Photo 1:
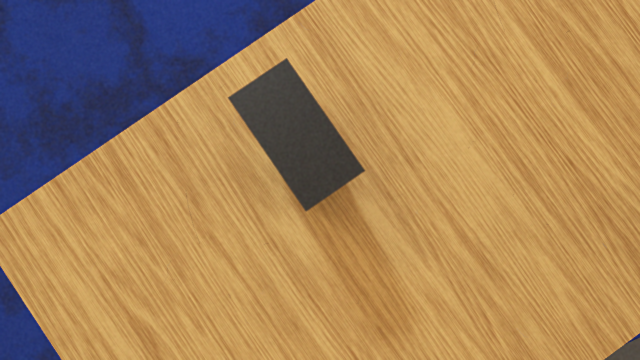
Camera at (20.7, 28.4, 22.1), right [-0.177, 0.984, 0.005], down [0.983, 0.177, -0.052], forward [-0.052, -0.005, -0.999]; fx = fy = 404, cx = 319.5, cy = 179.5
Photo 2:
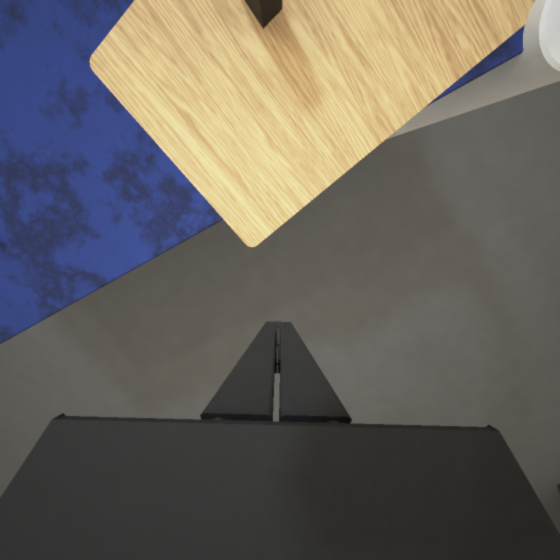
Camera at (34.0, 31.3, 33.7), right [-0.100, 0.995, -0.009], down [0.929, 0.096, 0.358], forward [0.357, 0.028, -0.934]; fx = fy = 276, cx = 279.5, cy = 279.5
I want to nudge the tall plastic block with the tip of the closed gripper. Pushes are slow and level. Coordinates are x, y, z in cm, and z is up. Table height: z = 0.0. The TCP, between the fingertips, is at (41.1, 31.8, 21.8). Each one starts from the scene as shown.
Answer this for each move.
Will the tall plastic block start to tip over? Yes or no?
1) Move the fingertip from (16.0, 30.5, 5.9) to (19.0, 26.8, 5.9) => Yes
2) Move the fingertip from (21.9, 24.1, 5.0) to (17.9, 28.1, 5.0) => Yes
